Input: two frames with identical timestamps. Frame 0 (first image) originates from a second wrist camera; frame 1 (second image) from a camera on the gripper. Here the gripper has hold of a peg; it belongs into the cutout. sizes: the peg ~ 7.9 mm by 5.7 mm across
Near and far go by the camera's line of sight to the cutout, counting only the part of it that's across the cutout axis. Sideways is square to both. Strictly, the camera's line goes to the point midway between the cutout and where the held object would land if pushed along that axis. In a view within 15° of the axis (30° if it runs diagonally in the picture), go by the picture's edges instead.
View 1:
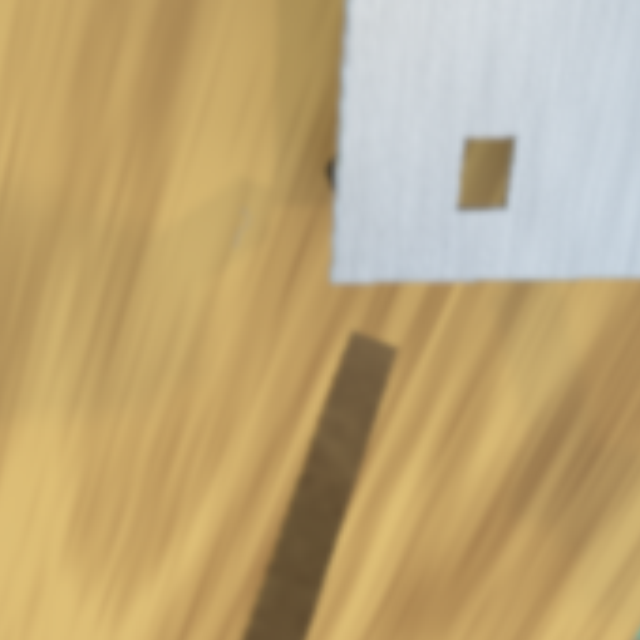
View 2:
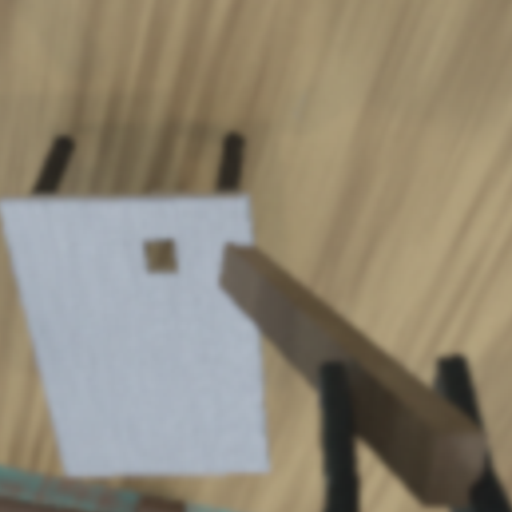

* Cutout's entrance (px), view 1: (486, 174)
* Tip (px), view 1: (364, 362)
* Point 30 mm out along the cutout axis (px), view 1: (551, 254)
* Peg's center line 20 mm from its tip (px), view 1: (322, 488)
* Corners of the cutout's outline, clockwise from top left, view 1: (465, 138), (517, 137), (506, 210), (456, 210)
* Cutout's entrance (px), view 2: (160, 257)
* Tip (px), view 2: (236, 265)
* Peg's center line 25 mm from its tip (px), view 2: (278, 304)
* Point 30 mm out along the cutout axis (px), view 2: (139, 353)
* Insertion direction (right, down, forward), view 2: [-0.01, -0.61, 0.80]
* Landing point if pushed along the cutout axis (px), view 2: (244, 195)
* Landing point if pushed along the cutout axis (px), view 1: (338, 290)
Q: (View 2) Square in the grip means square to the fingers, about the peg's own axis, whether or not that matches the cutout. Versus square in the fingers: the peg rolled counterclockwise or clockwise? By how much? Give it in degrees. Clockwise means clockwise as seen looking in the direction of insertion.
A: Clockwise, 13°
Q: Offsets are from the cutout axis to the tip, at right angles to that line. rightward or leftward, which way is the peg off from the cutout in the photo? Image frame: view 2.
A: rightward
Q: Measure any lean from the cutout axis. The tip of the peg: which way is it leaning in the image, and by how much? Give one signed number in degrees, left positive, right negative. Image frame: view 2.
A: 15°
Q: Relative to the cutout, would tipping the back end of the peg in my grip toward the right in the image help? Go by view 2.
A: No
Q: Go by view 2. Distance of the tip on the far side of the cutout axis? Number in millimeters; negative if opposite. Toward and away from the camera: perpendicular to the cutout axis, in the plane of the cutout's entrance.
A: -18.0
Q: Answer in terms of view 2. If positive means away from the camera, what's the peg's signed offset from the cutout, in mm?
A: -18.0 mm
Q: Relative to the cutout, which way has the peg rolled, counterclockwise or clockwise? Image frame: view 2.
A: Clockwise
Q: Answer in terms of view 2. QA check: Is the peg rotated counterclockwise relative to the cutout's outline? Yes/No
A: No
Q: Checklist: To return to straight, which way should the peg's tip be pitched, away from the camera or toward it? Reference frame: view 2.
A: The tip should be pitched 24° toward the camera.
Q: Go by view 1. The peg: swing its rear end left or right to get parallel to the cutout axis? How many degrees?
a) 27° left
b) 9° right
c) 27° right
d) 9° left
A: c
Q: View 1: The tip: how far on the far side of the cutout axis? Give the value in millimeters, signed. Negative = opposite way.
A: 2.1
